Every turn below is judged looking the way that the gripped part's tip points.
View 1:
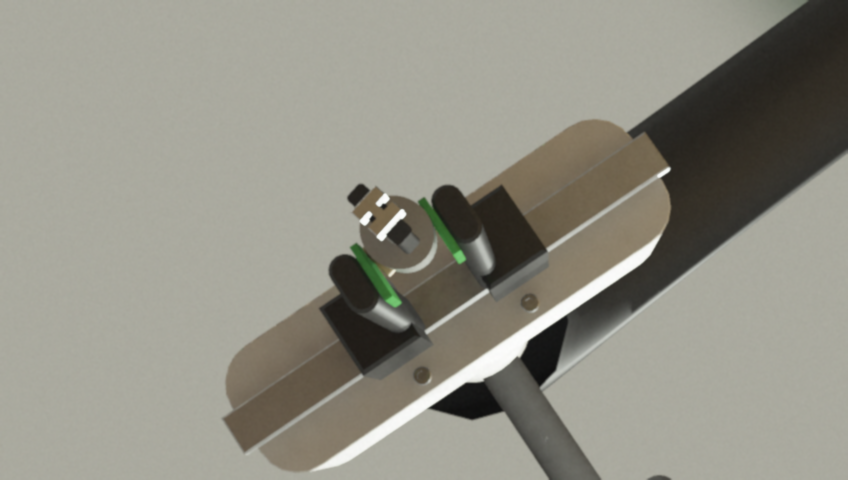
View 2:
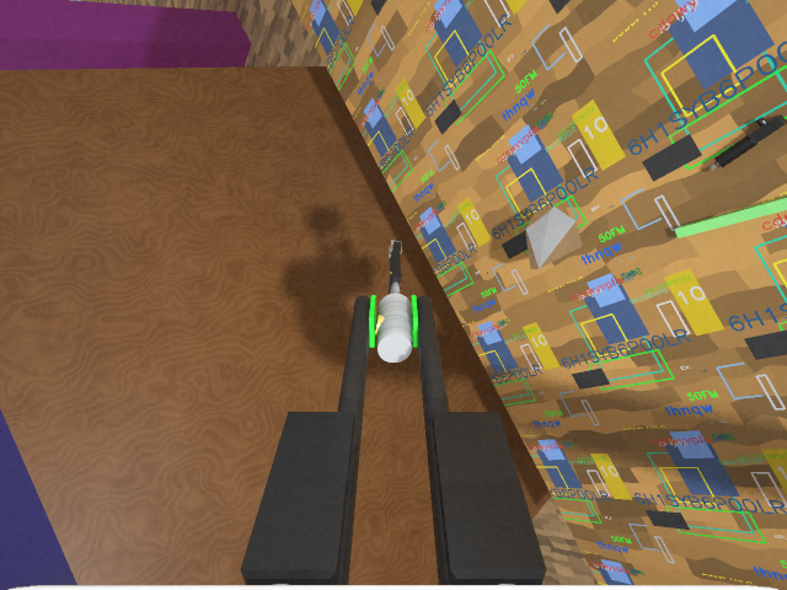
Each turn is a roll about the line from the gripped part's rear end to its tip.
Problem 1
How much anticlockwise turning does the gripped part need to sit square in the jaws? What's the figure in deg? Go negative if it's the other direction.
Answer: 14
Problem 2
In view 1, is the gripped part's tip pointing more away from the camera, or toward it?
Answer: Toward
